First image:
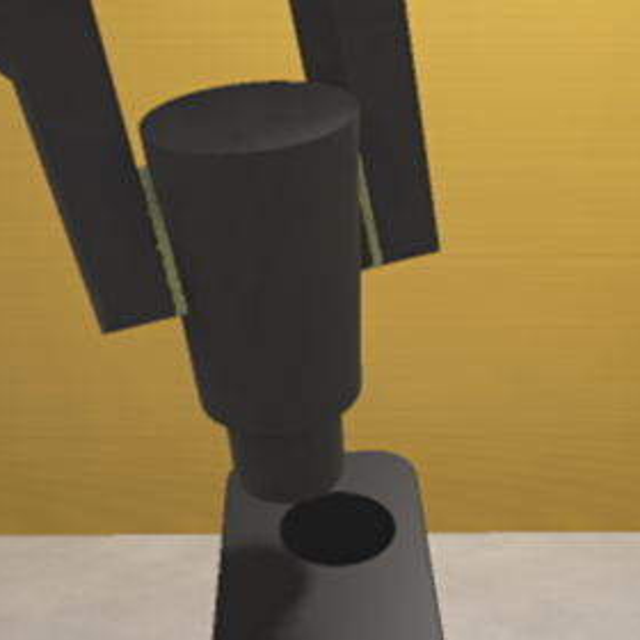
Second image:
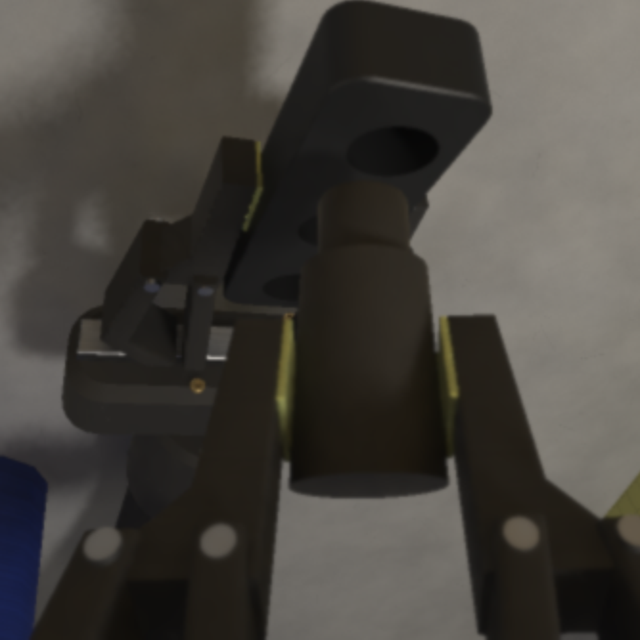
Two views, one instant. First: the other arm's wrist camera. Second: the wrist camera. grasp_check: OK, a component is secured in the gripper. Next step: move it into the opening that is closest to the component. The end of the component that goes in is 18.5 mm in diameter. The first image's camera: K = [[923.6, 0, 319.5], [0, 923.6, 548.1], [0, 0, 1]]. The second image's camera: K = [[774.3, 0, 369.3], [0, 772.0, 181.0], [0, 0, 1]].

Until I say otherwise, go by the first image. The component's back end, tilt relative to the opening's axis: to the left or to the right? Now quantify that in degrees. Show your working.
Tip at (290, 470)
50 mm back along its center line: (253, 162)
If it were straight, that would be at (270, 159)
The difference has a component of 16.3 px to the left
At about 7.72 px/mm, that's 16.3 / 7.72 = 2.1 mm
Its back end leans asin(2.1 / 50) = 2° that way, so its tip points to the right
Final answer: 2° left
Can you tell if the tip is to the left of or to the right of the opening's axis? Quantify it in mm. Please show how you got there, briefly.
Tip at (290, 470), opening at (337, 527)
Gap along the axis ≈ 13.1 mm
Pushed straight in, it lands at (293, 530)
Its miss has a component of 43.8 px to the left
Scale that way ≈ 5.71 px/mm
Offset = 43.8 / 5.71 = 7.7 mm
Final answer: 7.7 mm left
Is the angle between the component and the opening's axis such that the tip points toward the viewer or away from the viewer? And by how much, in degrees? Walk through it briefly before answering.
If it were straight, the component would be seen about 54° from end-on
It's seen about 53° from end-on
Its back end leans 54 - 53 = 1° toward the viewer, so its tip points away from the viewer
Final answer: 1° away
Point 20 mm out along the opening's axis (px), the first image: (335, 432)
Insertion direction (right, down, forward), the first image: [0.03, 0.75, 0.66]
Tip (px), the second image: (363, 201)
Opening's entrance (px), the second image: (392, 152)
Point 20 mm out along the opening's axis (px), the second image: (400, 234)
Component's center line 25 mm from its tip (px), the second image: (365, 315)
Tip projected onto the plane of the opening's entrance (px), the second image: (359, 149)
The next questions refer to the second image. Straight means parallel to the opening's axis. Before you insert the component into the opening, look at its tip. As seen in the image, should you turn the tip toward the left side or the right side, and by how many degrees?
The left side, 3 degrees
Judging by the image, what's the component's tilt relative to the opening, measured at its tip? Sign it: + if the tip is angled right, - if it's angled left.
3°
